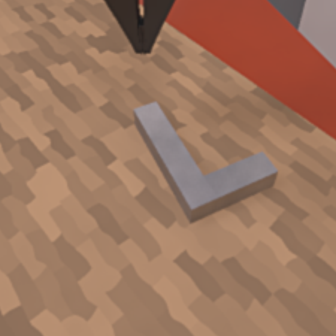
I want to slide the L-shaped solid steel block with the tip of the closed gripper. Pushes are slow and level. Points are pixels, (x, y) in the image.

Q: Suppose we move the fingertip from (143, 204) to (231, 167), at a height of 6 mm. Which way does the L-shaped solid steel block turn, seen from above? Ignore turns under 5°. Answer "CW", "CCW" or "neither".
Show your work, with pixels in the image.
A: In the image, it goes mostly right.
The center of mass is at (193, 165).
The push's line passes below the center of mass.
Pushing right, below the center of mass, turns it counterclockwise.
Answer: CCW
